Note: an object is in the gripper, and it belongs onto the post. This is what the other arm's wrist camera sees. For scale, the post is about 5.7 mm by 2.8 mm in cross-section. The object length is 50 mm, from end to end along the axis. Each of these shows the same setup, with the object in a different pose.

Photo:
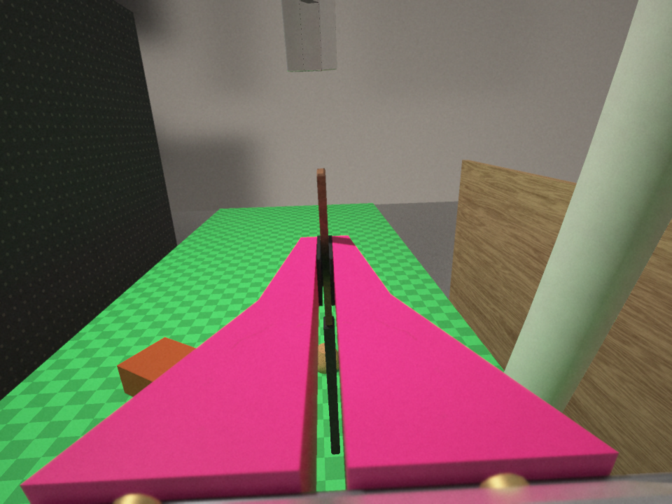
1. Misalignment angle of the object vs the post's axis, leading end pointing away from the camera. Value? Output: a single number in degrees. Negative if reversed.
-4
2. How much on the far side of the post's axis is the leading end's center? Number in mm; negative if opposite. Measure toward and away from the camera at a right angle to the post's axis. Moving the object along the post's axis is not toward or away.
3.9
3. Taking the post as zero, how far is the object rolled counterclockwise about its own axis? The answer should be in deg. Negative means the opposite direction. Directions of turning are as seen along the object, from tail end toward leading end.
-20

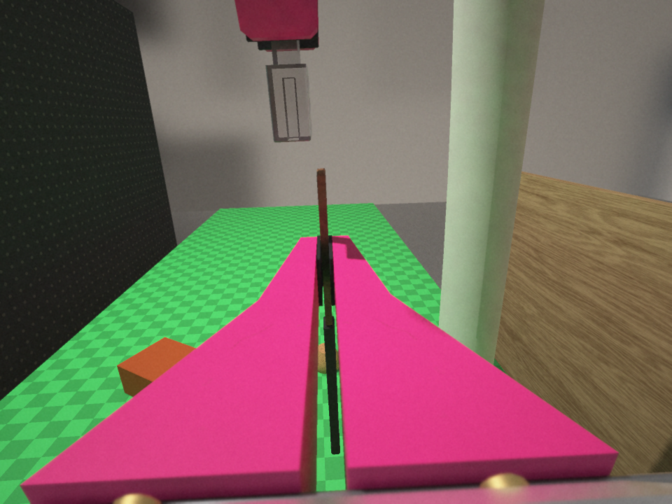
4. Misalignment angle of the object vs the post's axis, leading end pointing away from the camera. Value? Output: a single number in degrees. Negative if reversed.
-9
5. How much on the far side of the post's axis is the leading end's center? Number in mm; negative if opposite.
-2.1
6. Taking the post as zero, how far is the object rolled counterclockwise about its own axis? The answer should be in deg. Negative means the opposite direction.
0

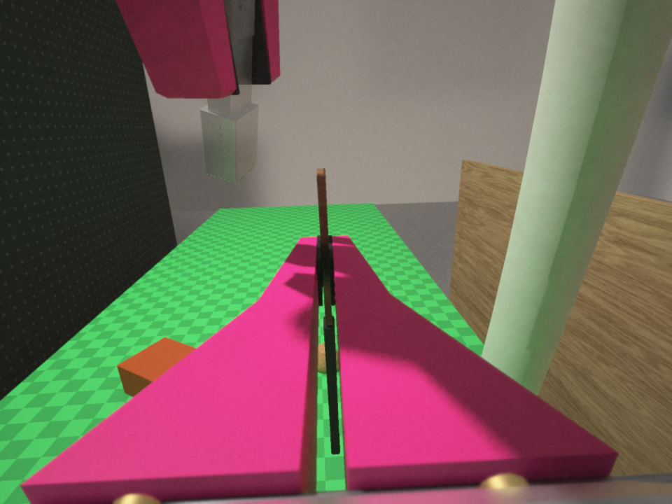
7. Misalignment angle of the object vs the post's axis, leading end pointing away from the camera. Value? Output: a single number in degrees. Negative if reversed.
12
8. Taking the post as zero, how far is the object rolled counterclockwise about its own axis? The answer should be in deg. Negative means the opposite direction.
-19

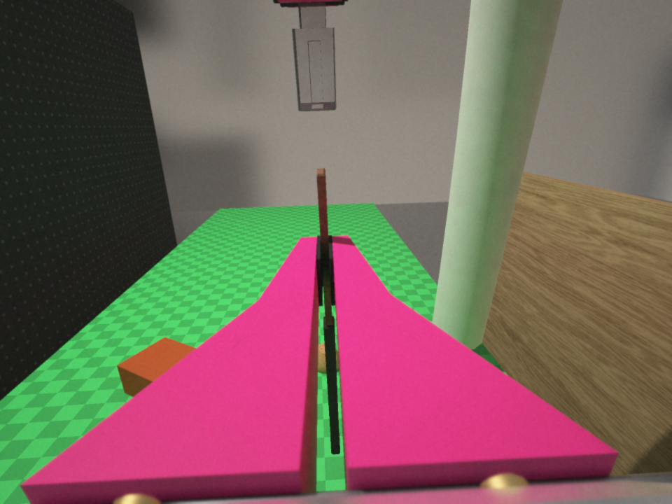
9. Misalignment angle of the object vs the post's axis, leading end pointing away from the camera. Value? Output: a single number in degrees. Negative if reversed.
0
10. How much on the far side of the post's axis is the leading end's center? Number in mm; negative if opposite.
0.0
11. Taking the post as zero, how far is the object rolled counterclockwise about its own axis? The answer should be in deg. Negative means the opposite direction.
0

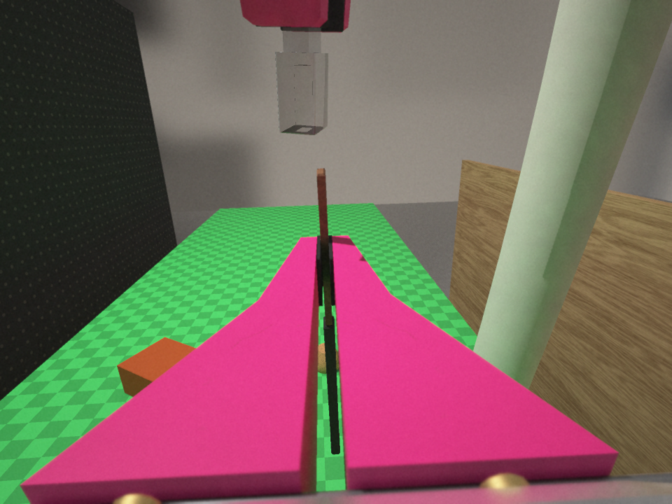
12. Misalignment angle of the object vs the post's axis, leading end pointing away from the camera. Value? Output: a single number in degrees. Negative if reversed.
-3
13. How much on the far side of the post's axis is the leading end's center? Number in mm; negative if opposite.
-4.8
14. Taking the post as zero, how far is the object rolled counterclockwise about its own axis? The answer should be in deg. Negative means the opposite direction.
-15

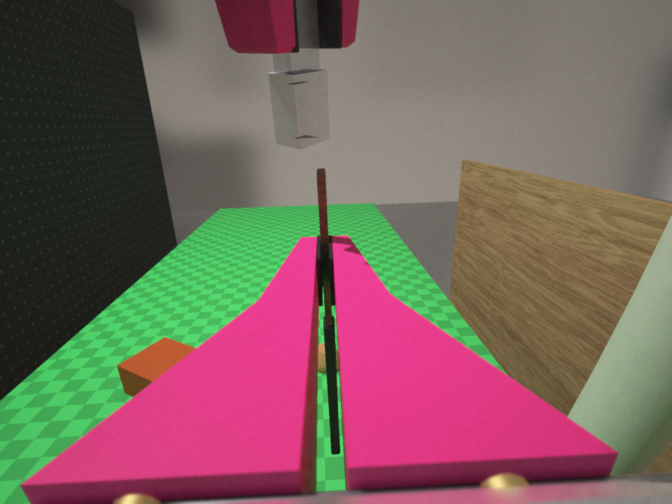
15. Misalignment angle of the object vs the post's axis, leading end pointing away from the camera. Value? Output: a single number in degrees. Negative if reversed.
0
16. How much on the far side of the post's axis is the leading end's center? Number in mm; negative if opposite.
0.0
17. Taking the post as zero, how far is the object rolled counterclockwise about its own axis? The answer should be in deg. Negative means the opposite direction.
-41
